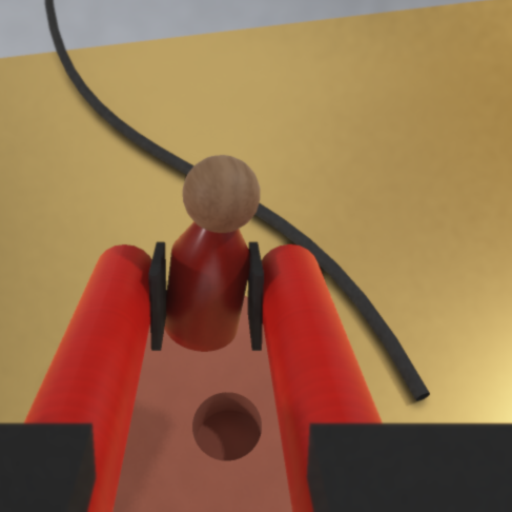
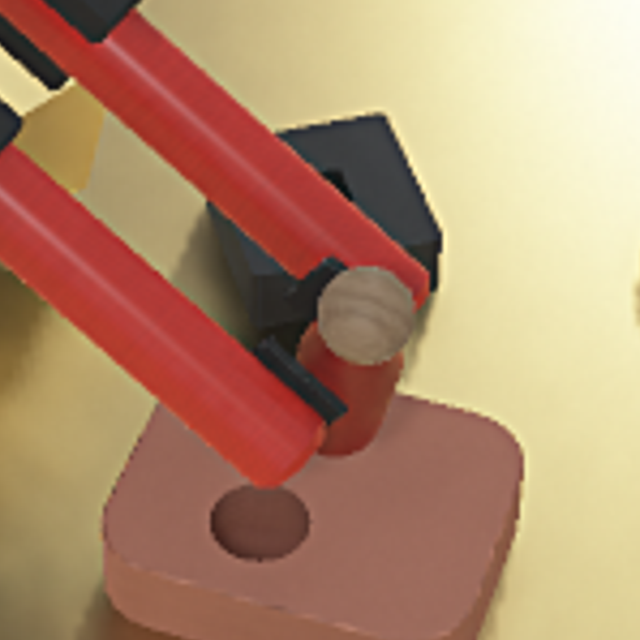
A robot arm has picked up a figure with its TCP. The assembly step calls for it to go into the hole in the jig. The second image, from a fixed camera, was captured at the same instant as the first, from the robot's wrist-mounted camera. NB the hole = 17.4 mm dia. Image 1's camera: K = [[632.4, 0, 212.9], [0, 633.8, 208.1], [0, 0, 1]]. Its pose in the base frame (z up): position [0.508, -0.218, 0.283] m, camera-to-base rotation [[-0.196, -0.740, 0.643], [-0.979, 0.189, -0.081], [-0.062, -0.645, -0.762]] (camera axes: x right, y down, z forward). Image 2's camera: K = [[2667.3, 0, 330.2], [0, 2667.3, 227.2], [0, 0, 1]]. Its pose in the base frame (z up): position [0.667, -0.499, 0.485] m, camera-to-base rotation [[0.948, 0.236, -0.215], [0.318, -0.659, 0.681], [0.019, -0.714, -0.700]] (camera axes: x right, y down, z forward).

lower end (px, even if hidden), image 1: (200,324)
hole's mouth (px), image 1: (226,425)
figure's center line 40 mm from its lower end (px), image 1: (224,173)
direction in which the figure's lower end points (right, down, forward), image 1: [-0.13, 0.82, 0.56]
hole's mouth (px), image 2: (259,521)
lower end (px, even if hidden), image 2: (331,411)
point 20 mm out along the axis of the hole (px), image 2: (260,445)
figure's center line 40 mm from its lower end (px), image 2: (371,301)
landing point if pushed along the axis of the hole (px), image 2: (328,530)
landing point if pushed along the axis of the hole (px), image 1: (209,384)
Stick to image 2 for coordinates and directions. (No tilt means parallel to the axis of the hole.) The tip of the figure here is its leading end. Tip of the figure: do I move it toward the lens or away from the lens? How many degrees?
Toward the lens, 16.9°
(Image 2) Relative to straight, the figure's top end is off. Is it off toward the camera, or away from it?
toward
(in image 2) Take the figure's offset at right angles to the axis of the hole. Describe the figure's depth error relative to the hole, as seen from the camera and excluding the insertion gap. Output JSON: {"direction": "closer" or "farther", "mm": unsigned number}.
{"direction": "closer", "mm": 1.6}
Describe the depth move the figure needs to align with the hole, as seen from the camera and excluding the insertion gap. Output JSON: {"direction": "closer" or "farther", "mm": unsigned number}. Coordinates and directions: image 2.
{"direction": "farther", "mm": 1.6}
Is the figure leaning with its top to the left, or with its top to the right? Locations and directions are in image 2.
Top to the right
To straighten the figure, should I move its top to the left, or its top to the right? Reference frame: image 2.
Top to the left
